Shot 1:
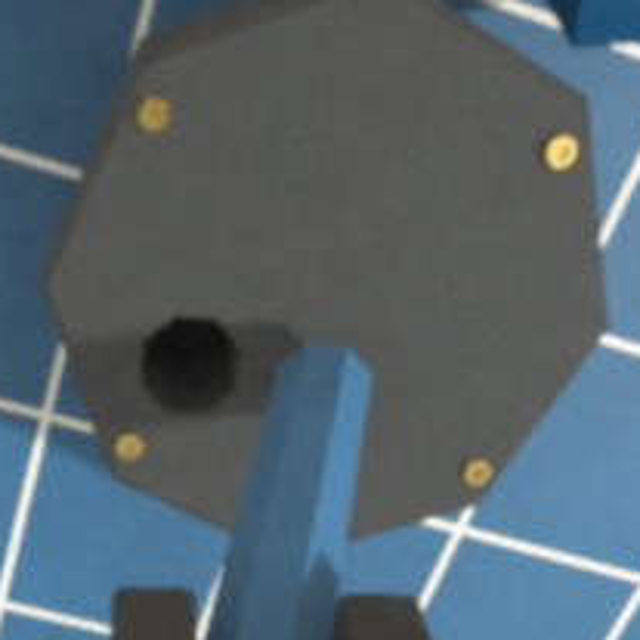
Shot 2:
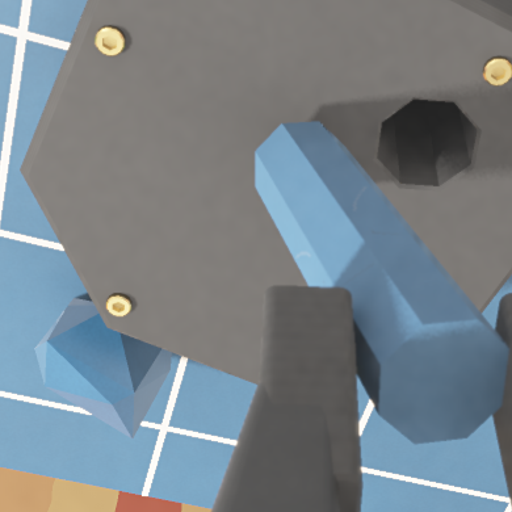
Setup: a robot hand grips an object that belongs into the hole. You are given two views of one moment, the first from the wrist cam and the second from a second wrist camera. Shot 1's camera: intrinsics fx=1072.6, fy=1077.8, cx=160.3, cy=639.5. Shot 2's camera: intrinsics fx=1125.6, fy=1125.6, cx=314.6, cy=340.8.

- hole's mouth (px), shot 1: (190, 366)
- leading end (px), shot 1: (323, 386)
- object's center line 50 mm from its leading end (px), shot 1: (284, 564)
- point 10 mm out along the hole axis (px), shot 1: (192, 385)
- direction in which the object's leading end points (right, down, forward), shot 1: [0.22, -0.68, 0.70]
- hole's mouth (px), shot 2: (427, 145)
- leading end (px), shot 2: (300, 166)
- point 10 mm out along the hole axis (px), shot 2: (431, 173)
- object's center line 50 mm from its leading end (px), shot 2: (378, 283)
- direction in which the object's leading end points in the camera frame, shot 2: [-0.23, -0.46, 0.86]
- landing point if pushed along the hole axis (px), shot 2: (300, 142)
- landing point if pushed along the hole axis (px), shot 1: (316, 369)
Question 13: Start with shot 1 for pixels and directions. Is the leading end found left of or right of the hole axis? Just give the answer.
right
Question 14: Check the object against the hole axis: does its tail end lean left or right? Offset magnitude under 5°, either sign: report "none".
left
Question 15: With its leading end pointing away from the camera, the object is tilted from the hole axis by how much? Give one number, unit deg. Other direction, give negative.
-7
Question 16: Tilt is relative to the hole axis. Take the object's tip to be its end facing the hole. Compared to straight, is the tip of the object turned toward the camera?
Yes
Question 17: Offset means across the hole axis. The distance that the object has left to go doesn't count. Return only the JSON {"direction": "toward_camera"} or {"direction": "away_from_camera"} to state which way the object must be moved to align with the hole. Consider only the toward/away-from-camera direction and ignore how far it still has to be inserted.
{"direction": "toward_camera"}
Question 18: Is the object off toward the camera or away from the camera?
away from the camera
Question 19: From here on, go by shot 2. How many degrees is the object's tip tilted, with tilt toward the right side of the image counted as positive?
-14°
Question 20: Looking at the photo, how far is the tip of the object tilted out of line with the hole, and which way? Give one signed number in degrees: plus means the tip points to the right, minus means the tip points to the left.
-14°
